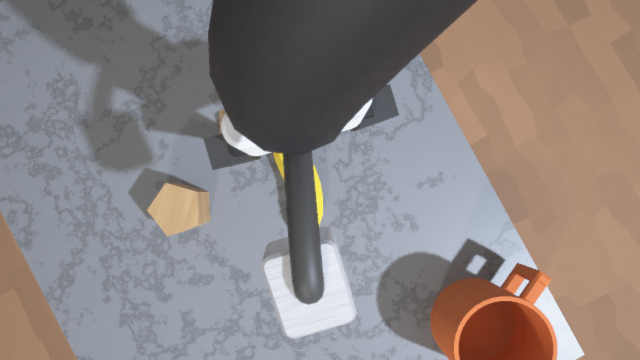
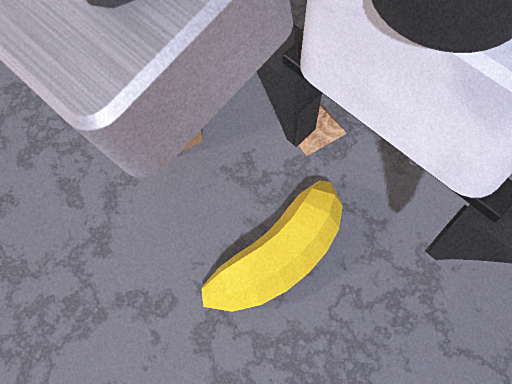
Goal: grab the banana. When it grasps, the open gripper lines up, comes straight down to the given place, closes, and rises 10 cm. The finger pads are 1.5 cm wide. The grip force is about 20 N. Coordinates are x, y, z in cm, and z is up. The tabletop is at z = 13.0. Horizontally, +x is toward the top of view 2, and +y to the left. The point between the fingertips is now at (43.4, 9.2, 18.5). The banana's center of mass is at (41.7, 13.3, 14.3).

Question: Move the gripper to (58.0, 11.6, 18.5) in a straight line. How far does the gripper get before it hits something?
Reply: All the way
